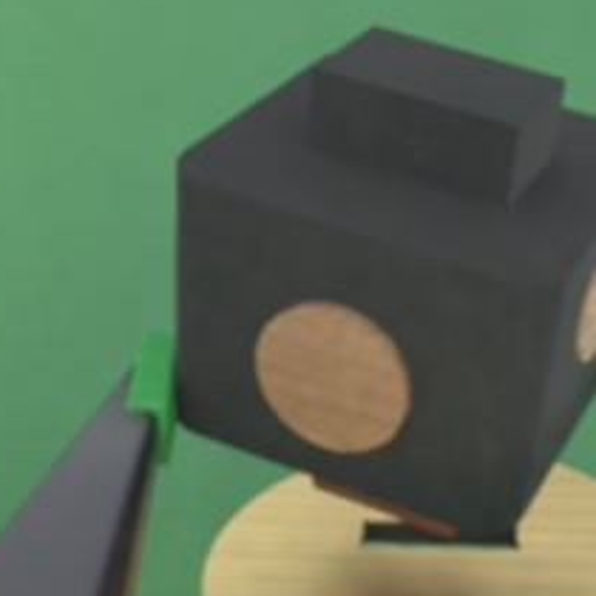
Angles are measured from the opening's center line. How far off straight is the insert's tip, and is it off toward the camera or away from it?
7°, away from the camera
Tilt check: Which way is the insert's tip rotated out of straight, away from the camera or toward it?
The tip is rotated 7° away from the camera.
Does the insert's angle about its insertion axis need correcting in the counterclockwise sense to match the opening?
Yes.
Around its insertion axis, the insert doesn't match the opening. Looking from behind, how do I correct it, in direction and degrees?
Counter-clockwise by 20°
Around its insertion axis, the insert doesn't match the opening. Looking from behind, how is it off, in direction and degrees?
Clockwise by 20°
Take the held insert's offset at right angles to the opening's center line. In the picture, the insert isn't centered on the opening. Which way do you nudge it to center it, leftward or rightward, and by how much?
Rightward, 9.1 mm
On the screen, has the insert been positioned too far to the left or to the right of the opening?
It has been positioned too far to the left.
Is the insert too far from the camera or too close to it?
Too close to the camera, by 1.4 mm.
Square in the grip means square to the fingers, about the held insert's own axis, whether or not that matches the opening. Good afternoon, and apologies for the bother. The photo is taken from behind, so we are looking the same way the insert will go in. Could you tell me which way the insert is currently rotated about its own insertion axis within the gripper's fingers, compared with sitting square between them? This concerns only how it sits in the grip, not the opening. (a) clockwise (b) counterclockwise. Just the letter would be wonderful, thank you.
a
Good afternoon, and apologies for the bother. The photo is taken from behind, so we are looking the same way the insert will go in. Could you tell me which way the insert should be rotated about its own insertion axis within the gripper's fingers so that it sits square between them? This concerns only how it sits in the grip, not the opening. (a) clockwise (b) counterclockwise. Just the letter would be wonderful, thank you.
b
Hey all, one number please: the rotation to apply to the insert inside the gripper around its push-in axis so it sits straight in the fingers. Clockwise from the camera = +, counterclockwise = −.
-28°
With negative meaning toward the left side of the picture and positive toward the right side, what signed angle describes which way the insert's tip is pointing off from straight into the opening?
-5°
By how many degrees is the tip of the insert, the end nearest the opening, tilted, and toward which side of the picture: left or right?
5° to the left
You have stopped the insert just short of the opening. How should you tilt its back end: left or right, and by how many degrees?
Left, 5°
